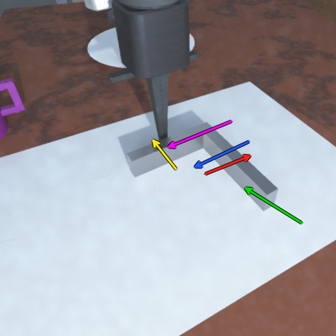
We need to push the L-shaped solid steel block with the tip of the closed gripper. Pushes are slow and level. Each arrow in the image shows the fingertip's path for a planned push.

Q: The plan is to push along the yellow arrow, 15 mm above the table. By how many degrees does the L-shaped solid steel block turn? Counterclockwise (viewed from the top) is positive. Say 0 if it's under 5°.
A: -17
